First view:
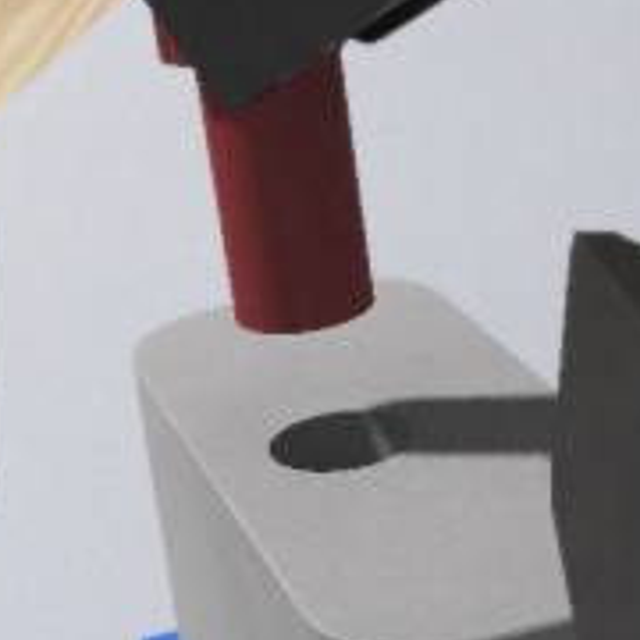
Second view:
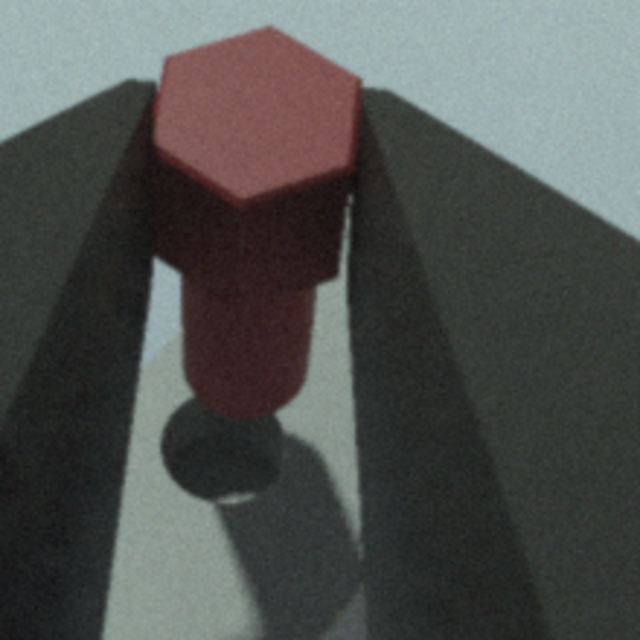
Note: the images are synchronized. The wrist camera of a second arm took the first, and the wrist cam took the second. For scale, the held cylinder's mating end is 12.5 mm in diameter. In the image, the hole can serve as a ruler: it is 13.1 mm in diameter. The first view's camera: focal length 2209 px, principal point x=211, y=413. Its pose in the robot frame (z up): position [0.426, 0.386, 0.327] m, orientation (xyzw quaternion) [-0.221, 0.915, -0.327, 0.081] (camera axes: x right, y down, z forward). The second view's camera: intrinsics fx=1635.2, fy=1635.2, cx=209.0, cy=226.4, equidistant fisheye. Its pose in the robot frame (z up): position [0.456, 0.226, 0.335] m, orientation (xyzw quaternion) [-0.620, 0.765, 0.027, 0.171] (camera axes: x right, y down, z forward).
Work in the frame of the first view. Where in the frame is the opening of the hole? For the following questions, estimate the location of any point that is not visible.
x=341, y=440
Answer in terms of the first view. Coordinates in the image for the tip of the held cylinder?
x=304, y=307
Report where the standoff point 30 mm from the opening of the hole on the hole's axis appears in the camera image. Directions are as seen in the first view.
x=298, y=114
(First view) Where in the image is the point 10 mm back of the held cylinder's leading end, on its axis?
x=288, y=200
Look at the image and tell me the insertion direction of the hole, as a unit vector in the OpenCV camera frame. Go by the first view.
[0.14, 0.91, 0.38]
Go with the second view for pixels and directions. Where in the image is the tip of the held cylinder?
x=245, y=362
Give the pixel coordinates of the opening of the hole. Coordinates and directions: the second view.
x=223, y=445
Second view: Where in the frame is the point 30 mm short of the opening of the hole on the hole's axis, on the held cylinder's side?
x=229, y=295
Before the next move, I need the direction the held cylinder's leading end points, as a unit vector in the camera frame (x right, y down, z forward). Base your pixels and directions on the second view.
[0.00, 0.56, 0.83]
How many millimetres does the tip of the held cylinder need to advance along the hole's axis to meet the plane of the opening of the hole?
11.5 mm
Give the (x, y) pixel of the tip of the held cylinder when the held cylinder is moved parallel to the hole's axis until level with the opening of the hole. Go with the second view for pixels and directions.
x=242, y=415
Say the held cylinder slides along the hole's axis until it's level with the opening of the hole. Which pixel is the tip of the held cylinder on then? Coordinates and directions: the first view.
x=320, y=426
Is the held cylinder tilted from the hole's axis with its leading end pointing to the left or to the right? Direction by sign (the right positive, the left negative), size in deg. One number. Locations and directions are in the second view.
0
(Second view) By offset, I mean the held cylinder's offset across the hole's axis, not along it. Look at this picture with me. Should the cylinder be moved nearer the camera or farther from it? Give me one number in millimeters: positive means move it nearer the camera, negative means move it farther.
+3.6 mm
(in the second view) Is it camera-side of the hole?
No.
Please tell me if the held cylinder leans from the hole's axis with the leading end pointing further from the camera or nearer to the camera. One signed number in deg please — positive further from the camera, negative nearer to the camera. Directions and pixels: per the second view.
-1
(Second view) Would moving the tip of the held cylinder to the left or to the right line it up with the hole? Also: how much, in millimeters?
1.8 mm left
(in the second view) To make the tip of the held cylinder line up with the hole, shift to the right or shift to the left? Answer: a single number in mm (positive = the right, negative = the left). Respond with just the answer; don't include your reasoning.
-1.8
